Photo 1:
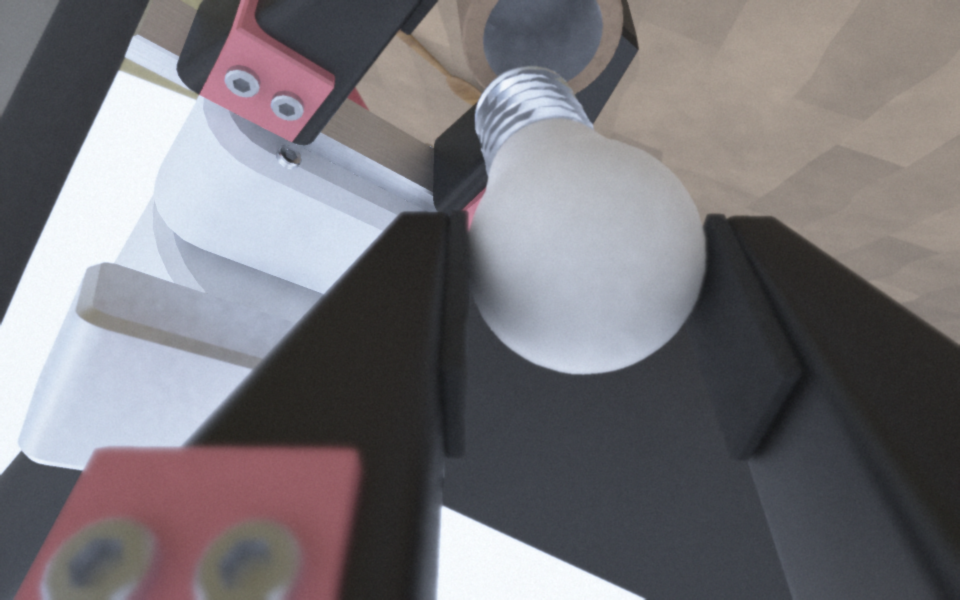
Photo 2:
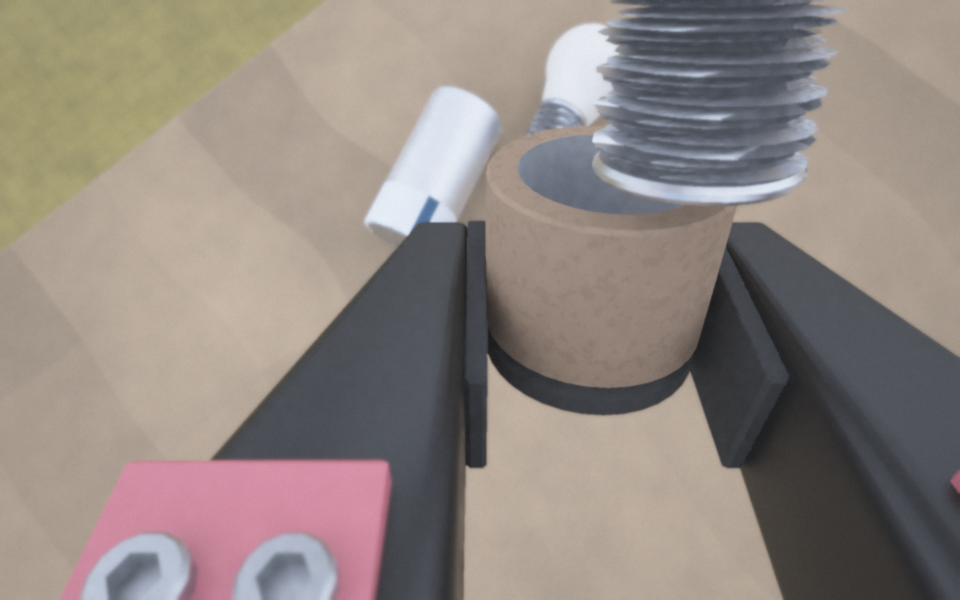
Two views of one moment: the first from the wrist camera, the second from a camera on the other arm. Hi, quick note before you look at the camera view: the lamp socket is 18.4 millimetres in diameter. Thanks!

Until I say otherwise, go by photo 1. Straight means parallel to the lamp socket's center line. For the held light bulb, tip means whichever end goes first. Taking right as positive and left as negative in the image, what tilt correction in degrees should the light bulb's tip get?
5°
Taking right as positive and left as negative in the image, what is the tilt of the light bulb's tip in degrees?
-5°
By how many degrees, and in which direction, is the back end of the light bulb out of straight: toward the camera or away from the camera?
6°, toward the camera
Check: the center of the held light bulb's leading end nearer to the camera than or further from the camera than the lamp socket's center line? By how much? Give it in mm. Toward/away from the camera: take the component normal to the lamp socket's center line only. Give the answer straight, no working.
9 mm further
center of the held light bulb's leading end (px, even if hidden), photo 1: (524, 112)
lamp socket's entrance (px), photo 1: (542, 37)
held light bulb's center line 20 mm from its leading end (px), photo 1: (552, 184)
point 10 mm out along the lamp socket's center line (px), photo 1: (553, 75)
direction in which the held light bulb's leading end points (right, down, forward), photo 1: [-0.15, -0.72, 0.68]
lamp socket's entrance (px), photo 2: (610, 169)
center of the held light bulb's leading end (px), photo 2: (692, 173)
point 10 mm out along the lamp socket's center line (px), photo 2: (624, 65)
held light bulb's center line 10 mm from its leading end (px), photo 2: (711, 41)
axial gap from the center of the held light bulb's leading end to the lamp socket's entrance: 4 mm
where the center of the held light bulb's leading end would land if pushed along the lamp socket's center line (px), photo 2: (682, 217)
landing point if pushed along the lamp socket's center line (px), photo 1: (520, 97)
